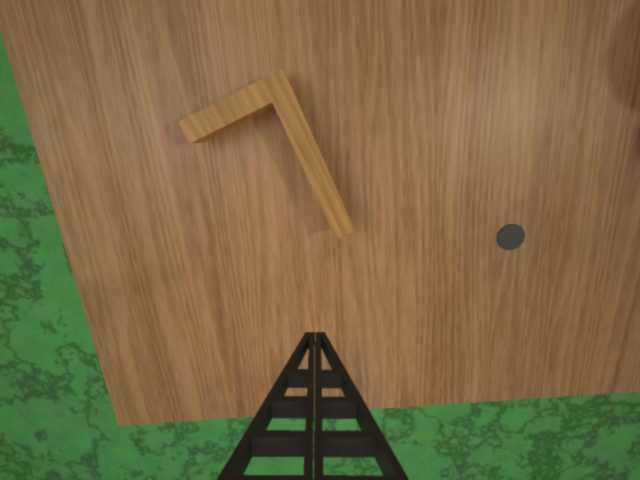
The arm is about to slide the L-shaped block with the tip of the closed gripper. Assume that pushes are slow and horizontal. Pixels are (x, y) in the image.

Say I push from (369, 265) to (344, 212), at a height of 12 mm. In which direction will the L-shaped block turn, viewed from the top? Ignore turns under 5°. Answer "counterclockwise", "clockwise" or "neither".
neither
